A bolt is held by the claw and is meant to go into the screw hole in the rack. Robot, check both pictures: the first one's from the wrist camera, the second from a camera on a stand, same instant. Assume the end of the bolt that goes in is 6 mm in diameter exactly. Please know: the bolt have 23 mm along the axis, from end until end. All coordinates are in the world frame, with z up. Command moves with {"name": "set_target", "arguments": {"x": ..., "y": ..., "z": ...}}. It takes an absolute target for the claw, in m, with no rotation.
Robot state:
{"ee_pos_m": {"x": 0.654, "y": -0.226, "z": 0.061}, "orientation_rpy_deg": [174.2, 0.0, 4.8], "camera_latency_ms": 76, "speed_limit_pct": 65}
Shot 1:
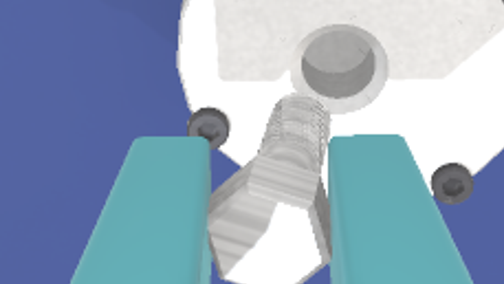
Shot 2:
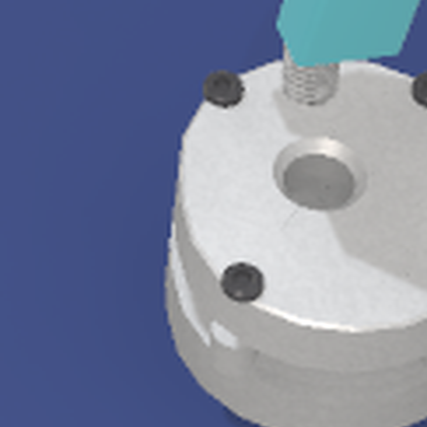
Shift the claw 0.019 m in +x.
{"name": "set_target", "arguments": {"x": 0.673, "y": -0.226, "z": 0.061}}
